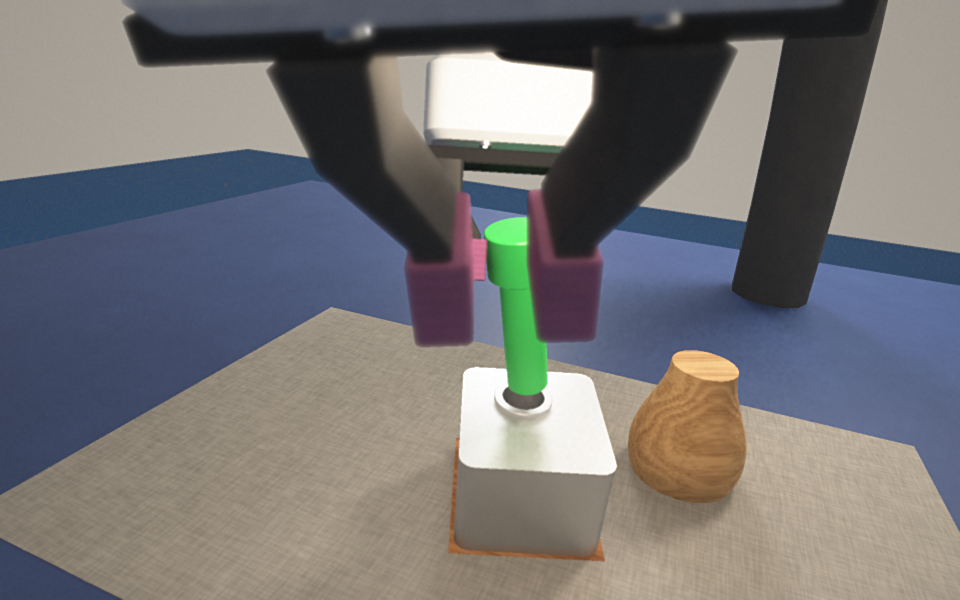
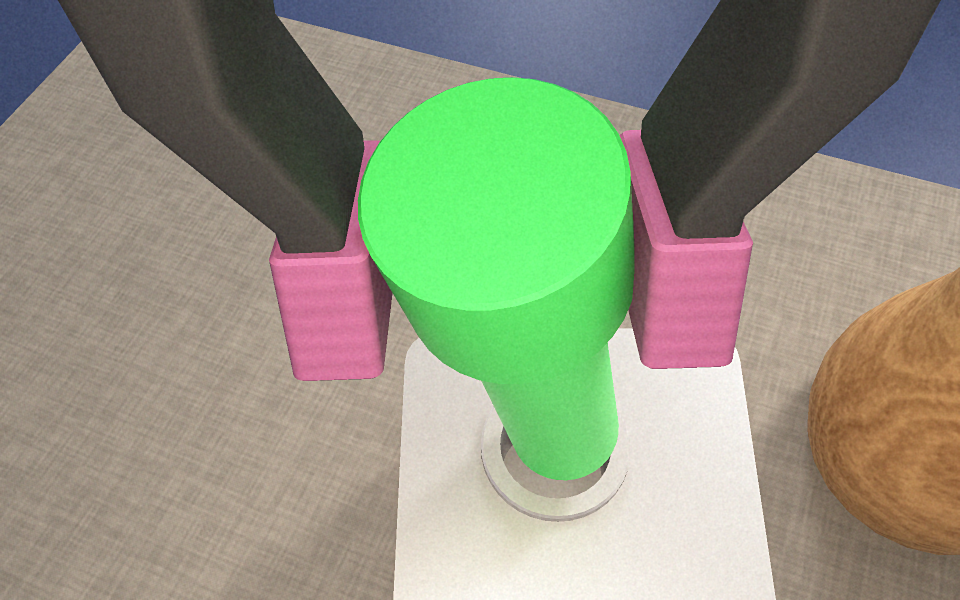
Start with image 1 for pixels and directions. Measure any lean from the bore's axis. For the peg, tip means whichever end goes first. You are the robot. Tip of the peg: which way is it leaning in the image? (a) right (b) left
a
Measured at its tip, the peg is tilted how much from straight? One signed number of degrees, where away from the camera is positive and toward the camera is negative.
+3°
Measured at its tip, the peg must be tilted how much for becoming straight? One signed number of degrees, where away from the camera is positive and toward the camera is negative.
-3°
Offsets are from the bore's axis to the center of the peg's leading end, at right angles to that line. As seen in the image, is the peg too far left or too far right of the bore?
Too far right
